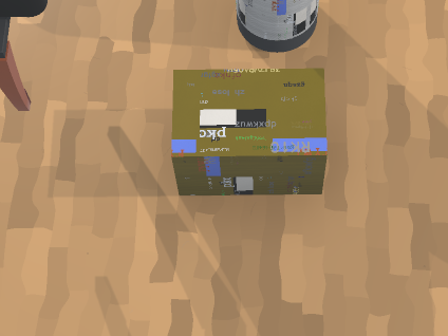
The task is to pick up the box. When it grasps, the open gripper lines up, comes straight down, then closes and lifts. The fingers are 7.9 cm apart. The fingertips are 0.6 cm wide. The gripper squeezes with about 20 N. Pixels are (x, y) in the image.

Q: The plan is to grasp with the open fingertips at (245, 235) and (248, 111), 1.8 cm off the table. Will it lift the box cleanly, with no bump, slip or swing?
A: No
